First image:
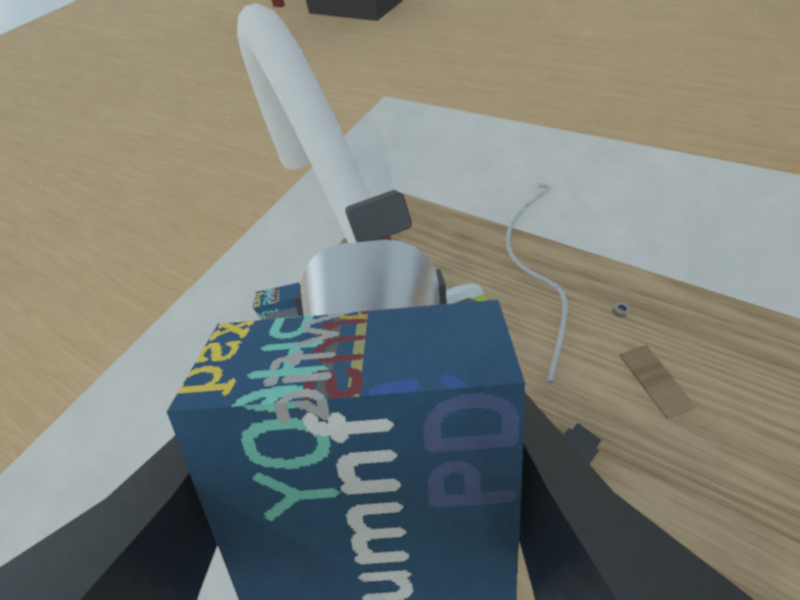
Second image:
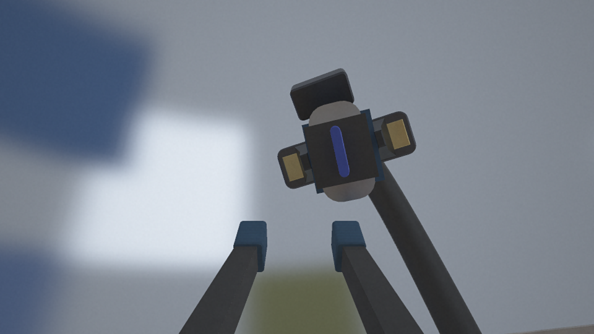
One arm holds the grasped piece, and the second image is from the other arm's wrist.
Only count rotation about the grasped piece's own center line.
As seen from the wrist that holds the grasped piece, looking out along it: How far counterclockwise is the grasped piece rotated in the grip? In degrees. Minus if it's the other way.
5
